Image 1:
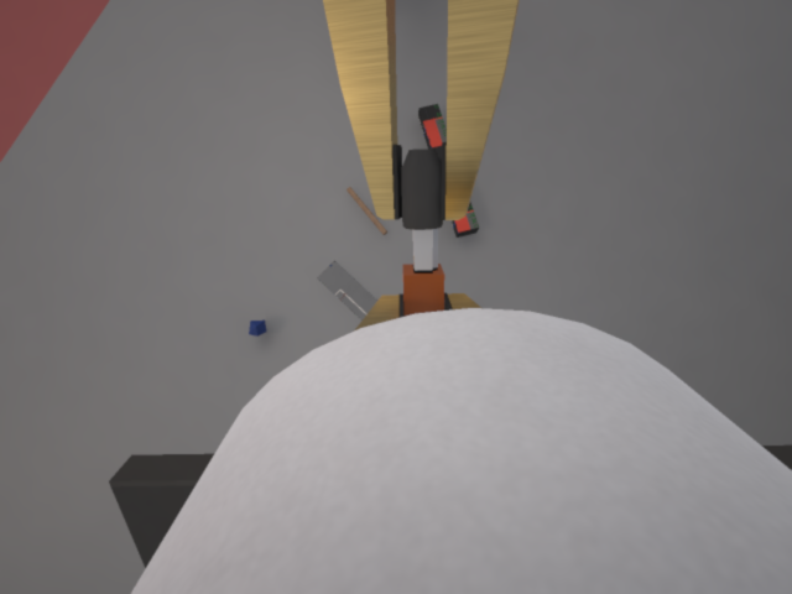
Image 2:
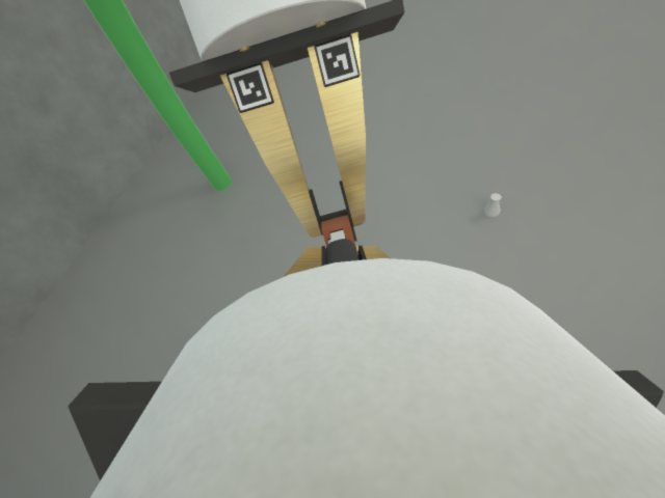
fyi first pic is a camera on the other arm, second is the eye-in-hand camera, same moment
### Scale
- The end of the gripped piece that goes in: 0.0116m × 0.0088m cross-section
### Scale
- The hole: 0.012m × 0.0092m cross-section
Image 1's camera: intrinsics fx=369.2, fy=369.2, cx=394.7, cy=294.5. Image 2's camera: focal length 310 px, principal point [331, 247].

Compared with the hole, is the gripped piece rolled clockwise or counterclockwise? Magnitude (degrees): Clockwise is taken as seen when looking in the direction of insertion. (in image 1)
0°

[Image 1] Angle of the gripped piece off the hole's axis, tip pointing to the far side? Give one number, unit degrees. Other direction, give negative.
0
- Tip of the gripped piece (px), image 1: [422, 266]
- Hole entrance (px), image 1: [422, 269]
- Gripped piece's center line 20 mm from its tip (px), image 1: [422, 212]
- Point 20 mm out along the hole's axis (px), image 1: [422, 215]
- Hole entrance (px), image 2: [339, 240]
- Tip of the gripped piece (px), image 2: [339, 241]
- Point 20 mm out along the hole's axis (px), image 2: [341, 256]
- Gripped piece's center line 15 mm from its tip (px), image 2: [341, 253]
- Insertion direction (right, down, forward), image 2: [-0.02, -0.37, 0.93]
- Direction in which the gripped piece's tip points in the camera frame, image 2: [-0.03, -0.37, 0.93]
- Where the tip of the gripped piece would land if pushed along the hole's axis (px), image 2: [339, 241]
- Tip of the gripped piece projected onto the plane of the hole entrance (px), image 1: [422, 268]
